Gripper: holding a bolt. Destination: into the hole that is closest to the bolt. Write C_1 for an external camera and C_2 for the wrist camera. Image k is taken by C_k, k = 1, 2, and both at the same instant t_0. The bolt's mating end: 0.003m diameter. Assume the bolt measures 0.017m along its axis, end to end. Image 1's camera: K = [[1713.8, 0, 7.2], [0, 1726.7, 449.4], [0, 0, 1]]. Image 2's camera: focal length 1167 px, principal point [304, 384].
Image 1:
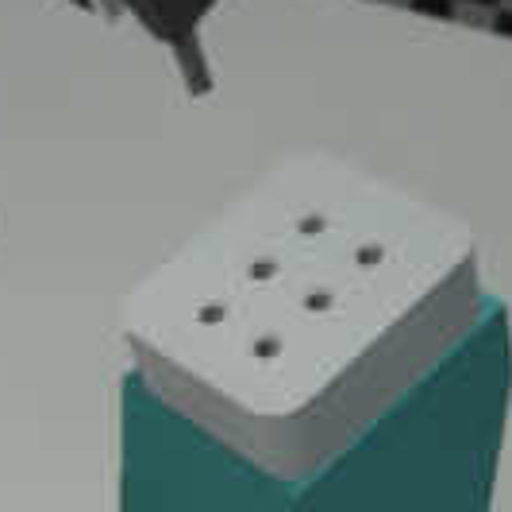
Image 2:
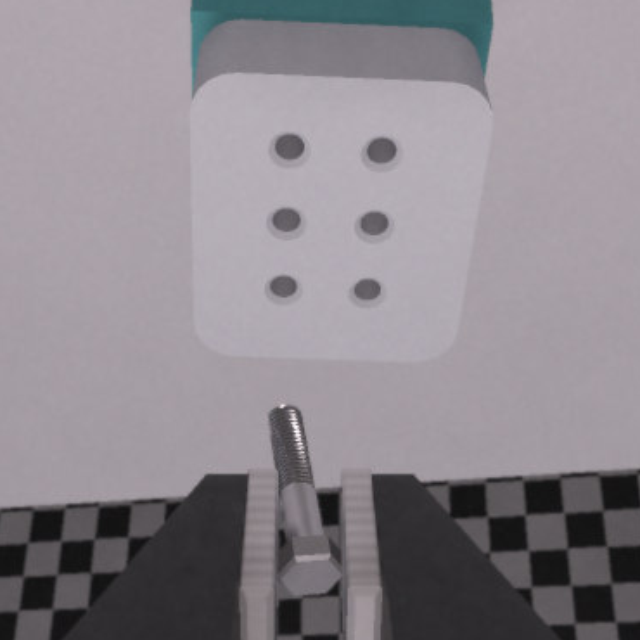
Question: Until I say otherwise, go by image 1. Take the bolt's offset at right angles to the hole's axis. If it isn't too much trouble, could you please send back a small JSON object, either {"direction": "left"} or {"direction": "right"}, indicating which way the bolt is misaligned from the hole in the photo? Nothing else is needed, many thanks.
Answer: {"direction": "right"}

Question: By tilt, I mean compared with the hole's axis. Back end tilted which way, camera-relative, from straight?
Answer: Away from the camera.
